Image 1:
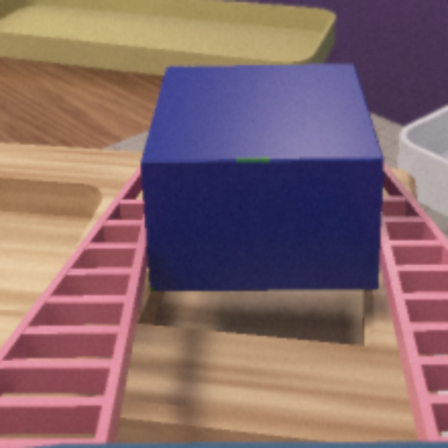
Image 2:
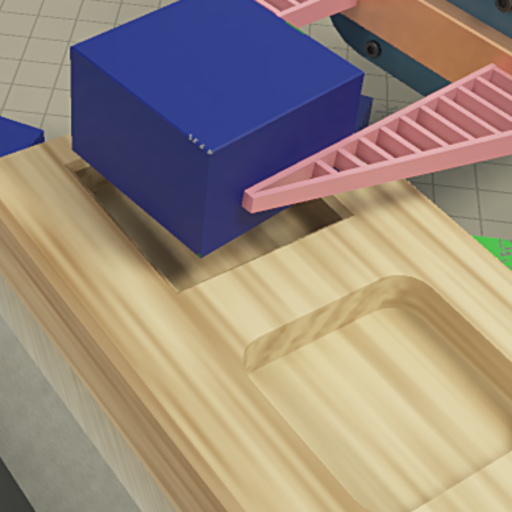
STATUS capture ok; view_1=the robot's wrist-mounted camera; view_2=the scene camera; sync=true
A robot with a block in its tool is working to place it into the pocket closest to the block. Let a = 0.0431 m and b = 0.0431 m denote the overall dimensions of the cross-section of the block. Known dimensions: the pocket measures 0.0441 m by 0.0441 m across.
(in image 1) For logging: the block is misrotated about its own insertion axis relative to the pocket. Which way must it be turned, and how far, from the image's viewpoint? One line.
clockwise 8 degrees
